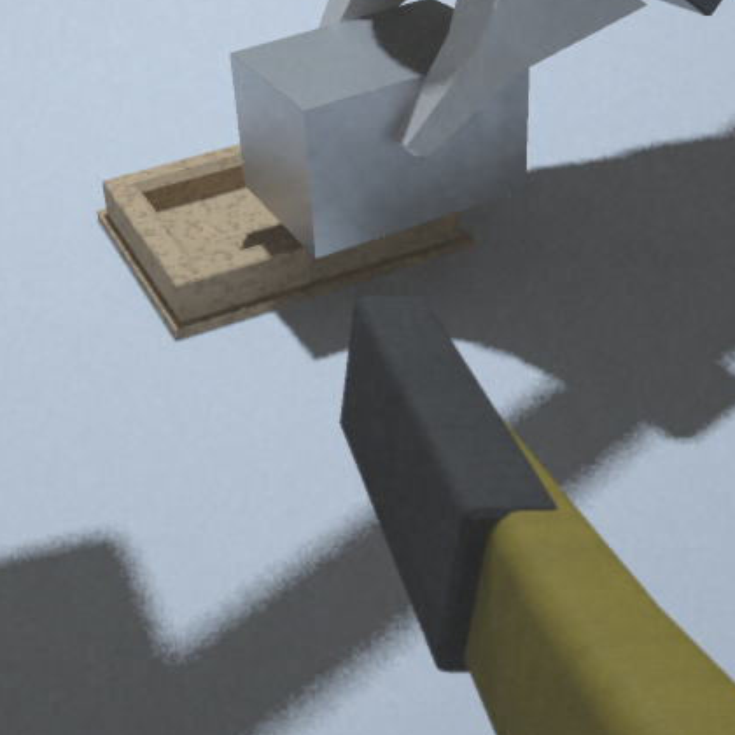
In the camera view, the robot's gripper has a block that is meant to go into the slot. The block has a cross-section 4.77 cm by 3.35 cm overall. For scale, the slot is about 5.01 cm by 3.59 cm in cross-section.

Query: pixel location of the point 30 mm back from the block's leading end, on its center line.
[373, 58]
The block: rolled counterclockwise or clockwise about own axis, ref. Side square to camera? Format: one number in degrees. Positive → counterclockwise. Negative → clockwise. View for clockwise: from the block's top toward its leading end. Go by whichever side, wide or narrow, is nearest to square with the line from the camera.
29
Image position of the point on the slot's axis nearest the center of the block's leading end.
[269, 176]
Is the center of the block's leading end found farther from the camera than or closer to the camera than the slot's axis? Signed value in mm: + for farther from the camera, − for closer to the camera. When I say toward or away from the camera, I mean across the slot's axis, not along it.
-7.4
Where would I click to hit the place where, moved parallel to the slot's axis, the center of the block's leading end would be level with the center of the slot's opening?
[379, 201]
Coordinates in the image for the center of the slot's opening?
[270, 189]
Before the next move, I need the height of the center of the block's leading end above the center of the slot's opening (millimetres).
3.4 mm
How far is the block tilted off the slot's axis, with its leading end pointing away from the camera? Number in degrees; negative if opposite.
1
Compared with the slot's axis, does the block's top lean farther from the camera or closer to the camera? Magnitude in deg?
closer, 1°
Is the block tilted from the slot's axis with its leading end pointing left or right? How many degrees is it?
right, 1°
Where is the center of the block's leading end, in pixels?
[379, 188]
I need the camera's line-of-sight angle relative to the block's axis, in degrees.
59°
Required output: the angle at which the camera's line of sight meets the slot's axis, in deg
61°
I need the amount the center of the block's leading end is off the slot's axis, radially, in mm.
24.6 mm
